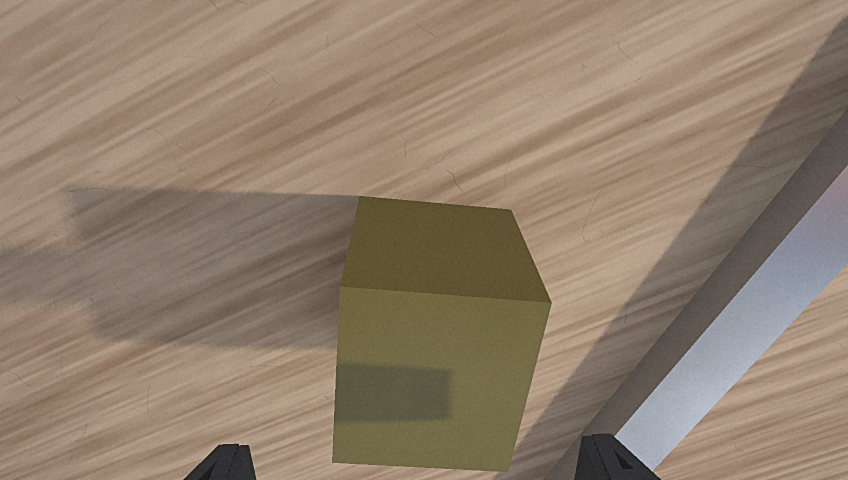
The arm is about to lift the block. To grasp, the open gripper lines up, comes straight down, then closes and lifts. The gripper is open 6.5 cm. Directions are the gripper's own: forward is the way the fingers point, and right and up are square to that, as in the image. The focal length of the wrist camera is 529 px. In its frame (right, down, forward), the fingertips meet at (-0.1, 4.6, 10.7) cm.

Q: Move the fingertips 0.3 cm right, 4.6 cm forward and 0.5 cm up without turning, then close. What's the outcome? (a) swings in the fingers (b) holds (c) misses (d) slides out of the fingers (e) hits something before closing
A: b
